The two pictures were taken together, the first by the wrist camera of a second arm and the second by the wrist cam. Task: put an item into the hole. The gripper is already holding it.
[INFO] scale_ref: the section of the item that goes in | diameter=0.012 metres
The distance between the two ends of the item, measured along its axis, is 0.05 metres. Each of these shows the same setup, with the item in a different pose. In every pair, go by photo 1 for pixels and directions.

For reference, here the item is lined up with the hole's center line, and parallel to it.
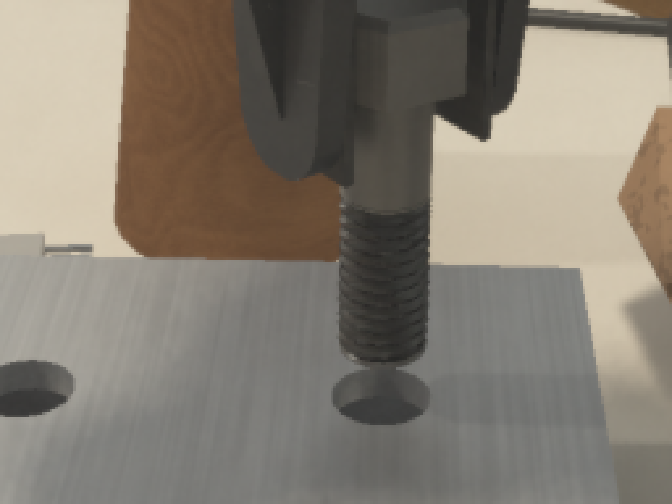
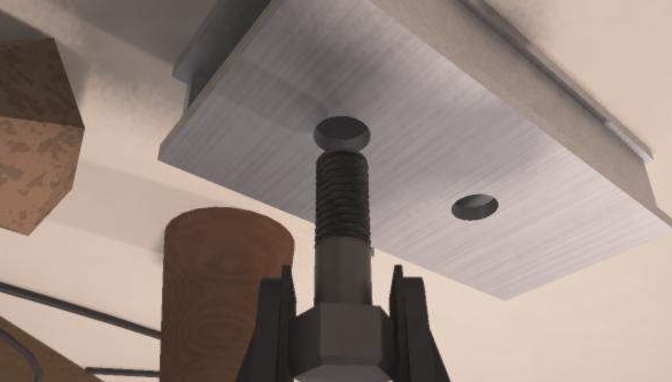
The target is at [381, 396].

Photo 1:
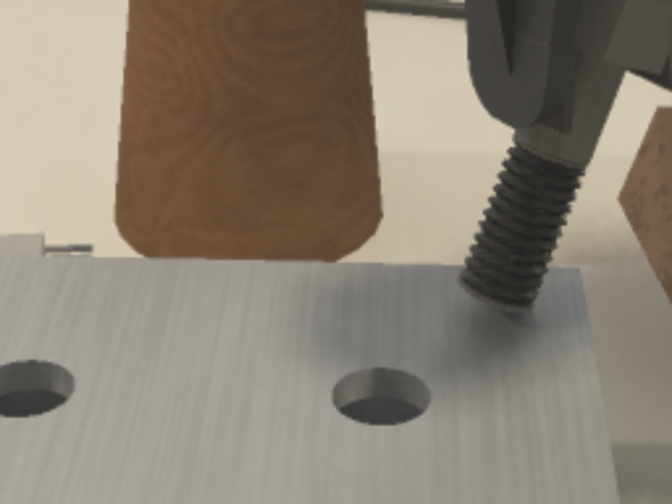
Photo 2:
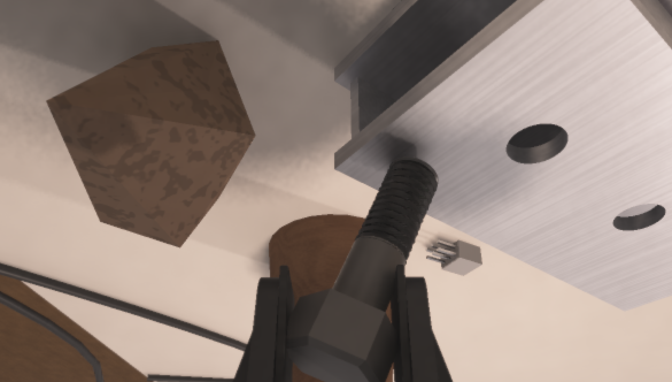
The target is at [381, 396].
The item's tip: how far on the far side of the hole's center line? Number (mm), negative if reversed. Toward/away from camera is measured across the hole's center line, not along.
22.8
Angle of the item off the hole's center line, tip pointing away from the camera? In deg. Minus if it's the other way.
-13.6
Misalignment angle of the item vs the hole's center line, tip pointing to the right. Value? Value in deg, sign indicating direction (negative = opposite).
-18.4
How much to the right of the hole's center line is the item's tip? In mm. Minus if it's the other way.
15.1
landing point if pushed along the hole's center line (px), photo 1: [493, 308]
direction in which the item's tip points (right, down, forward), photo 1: [-0.35, 0.93, 0.14]

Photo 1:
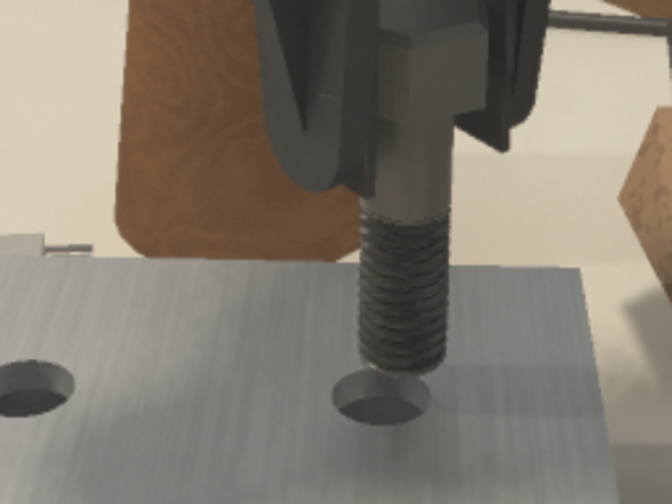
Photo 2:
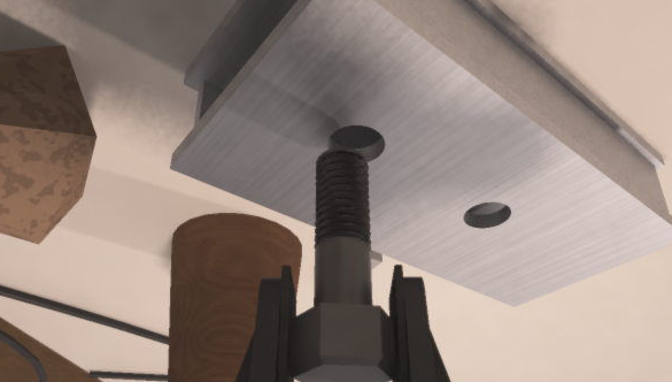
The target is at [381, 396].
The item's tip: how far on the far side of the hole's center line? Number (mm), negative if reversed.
2.0
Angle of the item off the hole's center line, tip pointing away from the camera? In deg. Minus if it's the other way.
0.0
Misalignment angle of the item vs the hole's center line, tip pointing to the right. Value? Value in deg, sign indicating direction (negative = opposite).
0.0
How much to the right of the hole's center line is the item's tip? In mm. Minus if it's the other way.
2.6
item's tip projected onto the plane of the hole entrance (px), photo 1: [401, 387]
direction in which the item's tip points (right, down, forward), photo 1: [-0.02, 0.93, 0.36]

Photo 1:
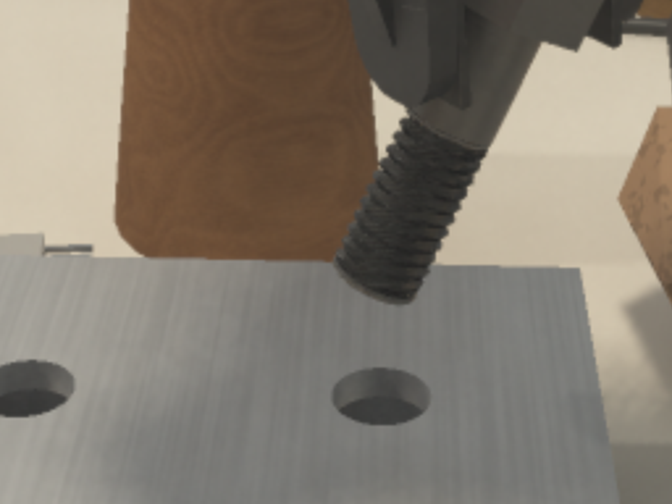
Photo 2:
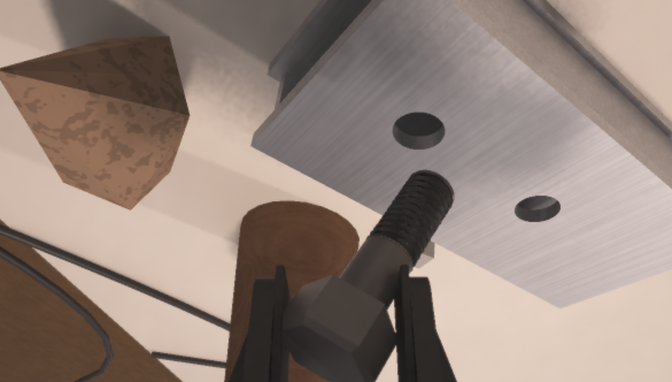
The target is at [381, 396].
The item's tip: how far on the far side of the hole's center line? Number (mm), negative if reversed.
-4.1
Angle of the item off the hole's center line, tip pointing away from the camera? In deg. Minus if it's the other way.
-8.4
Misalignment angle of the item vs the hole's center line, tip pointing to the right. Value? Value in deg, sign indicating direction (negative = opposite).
-23.5
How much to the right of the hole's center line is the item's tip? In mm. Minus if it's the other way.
-1.4
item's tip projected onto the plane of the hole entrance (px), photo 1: [370, 413]
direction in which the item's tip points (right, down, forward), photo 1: [-0.42, 0.89, 0.20]

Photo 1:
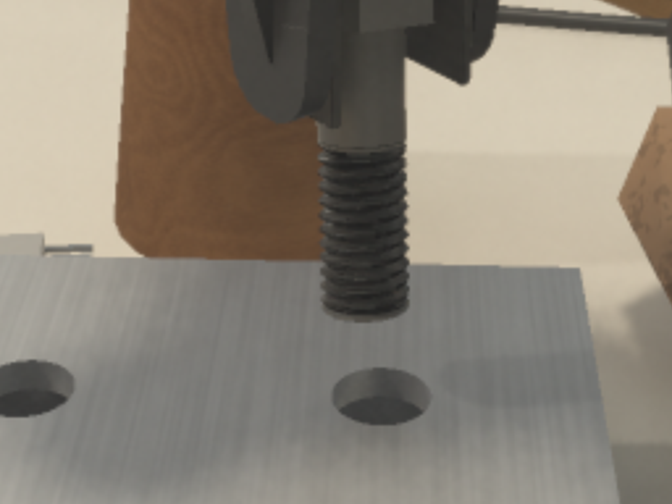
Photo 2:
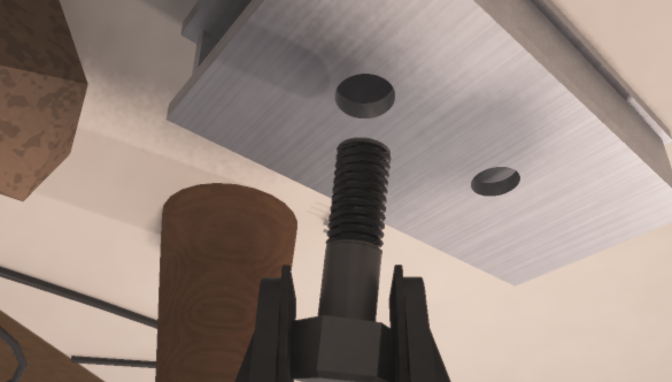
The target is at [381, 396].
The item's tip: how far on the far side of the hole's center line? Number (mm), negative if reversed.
3.3
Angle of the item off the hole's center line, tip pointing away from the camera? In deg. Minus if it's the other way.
-12.8
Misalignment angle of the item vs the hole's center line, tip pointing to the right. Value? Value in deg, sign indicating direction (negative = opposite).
2.2
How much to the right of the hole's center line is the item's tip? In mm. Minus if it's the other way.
-2.3
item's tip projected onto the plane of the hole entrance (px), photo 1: [364, 381]
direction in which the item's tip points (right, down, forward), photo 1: [0.02, 0.99, 0.15]
